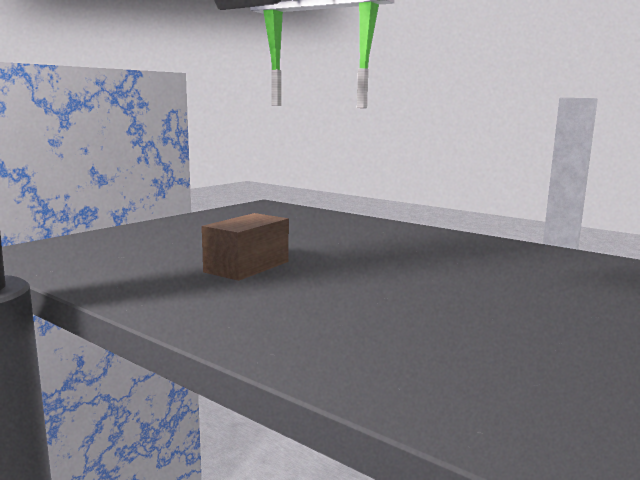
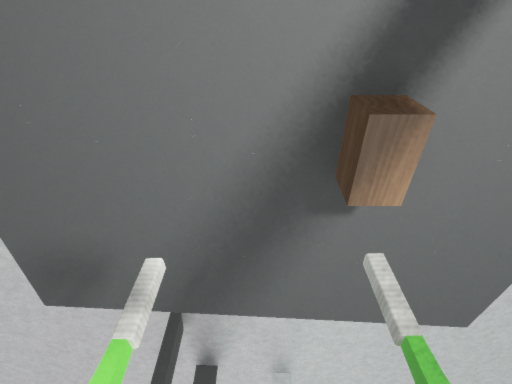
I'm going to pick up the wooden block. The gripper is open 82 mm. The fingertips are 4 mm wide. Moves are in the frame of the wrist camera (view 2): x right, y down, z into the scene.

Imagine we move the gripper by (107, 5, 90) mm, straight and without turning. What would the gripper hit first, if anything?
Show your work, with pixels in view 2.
Path of the gripper's tip: (263, 260) to (403, 236)
Height above the table: 174 mm to 103 mm
Nothing is in the way.
Answer: Nothing
